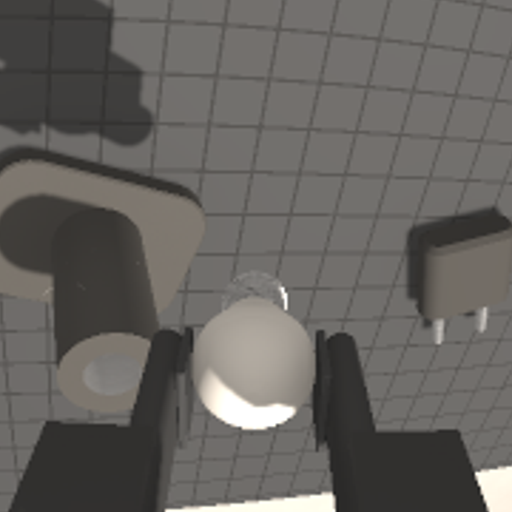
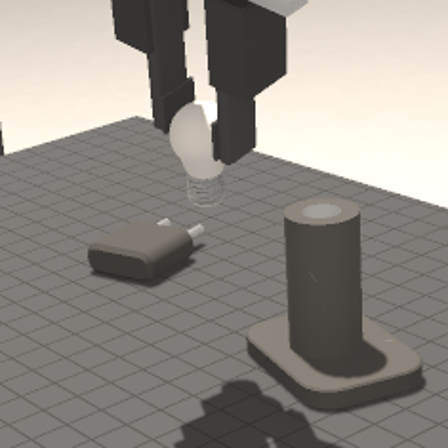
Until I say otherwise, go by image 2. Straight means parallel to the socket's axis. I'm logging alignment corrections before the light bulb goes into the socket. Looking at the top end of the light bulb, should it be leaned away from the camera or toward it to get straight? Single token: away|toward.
away

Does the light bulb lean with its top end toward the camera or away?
toward

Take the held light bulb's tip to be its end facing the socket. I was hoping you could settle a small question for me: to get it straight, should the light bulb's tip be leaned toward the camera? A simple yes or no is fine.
Yes

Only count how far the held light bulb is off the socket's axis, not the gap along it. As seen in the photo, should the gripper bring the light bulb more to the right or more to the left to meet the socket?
It should bring it more to the right.

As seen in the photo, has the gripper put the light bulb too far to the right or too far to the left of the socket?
It has put it too far to the left.

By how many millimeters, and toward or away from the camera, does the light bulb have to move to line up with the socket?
3.6 mm toward the camera.

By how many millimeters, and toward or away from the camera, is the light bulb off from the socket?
3.6 mm away from the camera.

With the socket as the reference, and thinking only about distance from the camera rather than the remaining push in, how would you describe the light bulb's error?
Further from the camera than the target
